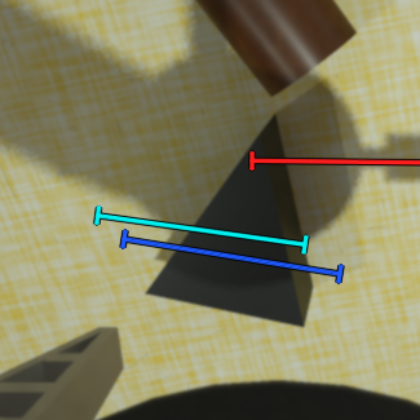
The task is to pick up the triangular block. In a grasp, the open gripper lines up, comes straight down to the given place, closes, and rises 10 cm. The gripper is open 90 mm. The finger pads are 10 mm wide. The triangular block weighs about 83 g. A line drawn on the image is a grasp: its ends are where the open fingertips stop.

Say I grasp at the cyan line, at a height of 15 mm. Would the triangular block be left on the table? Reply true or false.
false
